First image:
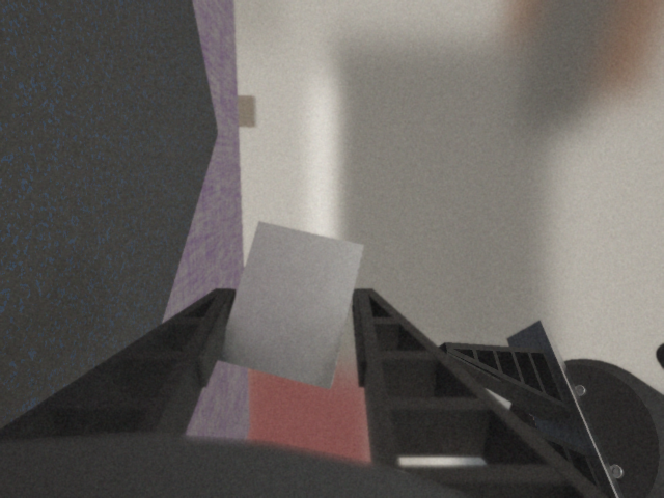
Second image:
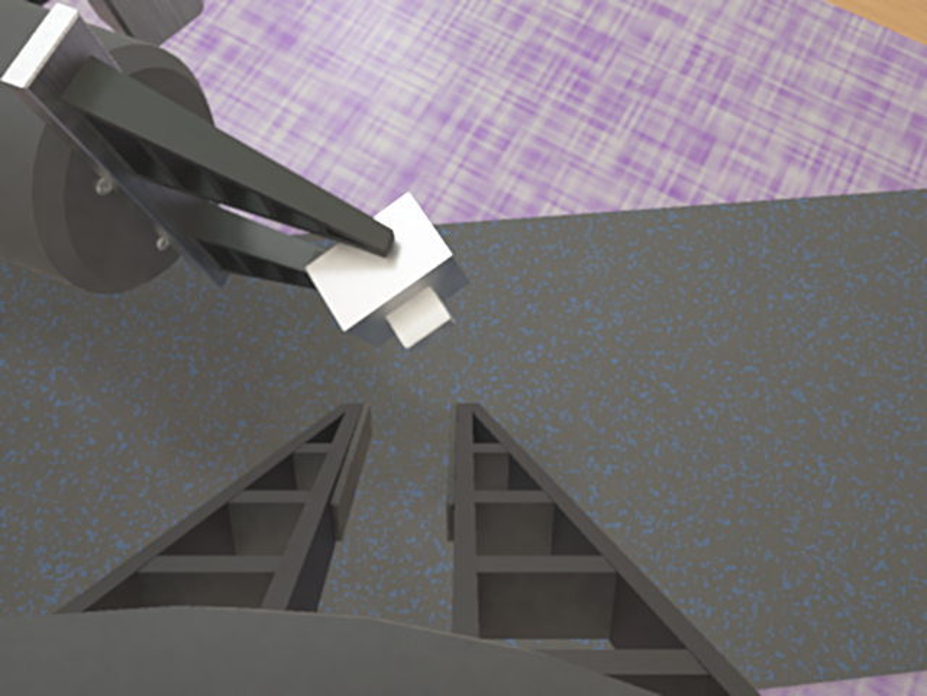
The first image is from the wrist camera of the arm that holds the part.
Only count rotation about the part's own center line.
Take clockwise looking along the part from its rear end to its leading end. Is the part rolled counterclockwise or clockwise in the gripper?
clockwise
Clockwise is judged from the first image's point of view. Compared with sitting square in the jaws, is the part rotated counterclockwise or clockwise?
clockwise
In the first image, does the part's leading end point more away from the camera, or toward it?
away
